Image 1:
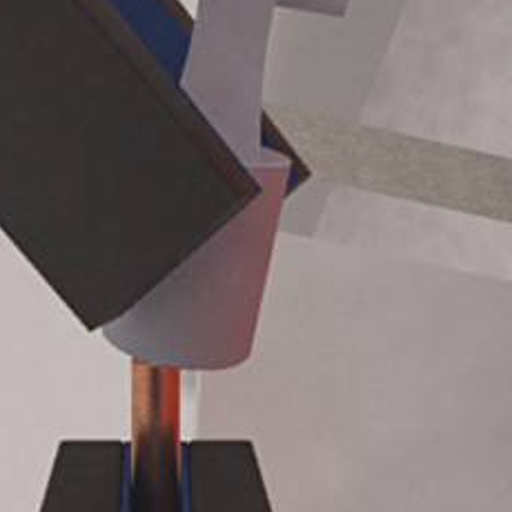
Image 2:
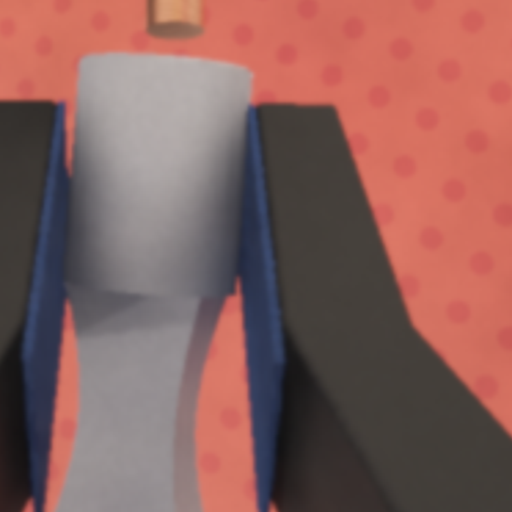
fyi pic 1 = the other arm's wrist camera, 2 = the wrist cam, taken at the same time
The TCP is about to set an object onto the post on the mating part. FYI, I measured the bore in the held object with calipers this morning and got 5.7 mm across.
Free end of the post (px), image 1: (155, 360)
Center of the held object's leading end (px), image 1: (175, 341)
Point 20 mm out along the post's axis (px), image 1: (155, 163)
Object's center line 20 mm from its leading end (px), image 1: (210, 143)
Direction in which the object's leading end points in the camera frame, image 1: [-0.15, 0.88, 0.45]
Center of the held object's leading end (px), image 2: (166, 64)
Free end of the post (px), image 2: (175, 30)
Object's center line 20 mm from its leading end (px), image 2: (148, 290)
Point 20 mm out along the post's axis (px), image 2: (173, 259)
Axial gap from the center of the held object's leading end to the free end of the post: 2 mm
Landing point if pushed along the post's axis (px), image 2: (166, 39)
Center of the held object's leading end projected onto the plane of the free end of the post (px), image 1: (175, 363)
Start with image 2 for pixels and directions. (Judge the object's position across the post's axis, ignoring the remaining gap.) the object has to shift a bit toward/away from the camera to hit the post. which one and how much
toward, 2 mm
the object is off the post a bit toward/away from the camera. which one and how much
away, 2 mm
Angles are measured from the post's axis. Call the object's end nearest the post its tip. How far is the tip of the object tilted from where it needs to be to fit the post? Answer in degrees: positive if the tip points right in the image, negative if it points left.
+4.1°
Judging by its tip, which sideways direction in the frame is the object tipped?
Right
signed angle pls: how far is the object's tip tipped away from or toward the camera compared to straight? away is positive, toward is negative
-10.7°
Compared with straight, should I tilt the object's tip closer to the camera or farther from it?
Farther from the camera.
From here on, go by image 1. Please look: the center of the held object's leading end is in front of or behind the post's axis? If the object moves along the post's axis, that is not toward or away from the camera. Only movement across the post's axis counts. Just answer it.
In front
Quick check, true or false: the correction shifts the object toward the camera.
False
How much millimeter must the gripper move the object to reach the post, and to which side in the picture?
2 mm to the left
